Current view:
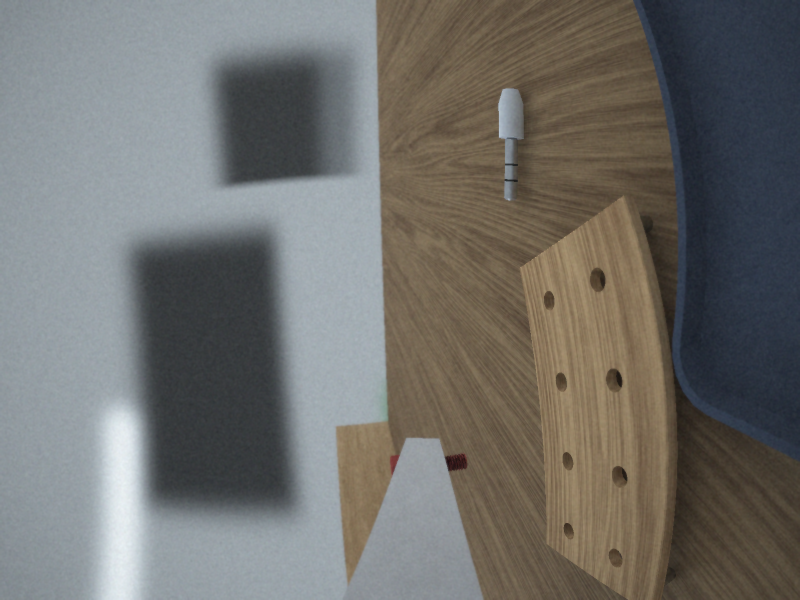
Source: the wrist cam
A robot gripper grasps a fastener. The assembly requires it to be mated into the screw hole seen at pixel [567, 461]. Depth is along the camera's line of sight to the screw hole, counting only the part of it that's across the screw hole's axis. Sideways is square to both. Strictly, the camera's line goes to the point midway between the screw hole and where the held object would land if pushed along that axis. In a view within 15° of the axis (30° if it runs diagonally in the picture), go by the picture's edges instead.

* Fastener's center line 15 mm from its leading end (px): (422, 467)
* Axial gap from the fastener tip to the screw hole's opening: 37 mm
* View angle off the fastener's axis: 76.8 degrees
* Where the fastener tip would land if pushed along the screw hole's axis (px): (555, 438)
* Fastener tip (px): (465, 461)
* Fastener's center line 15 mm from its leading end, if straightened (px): (422, 468)

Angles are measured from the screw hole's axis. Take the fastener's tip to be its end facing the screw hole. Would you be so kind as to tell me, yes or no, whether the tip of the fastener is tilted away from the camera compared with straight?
No

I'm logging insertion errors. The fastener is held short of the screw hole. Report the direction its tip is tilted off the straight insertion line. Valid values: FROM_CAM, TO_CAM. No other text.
TO_CAM

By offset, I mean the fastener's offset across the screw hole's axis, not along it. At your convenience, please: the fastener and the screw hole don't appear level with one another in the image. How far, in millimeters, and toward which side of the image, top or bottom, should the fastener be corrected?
Toward the bottom, 10 mm

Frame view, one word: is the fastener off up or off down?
up
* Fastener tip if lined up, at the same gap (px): (474, 487)

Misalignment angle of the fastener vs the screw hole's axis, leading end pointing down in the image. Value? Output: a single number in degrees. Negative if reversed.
2.2

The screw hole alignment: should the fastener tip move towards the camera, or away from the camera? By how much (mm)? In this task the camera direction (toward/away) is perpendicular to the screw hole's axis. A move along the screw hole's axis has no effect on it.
5 mm towards

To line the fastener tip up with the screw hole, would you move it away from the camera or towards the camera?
Towards
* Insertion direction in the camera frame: [0.99, -0.08, 0.15]
